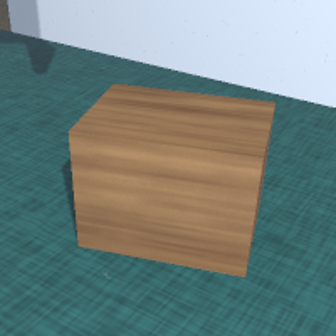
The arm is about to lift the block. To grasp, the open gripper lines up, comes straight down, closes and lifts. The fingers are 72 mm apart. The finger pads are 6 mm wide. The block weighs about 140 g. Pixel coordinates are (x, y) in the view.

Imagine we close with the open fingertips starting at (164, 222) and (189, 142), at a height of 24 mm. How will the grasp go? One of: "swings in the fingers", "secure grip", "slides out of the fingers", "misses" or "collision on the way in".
secure grip
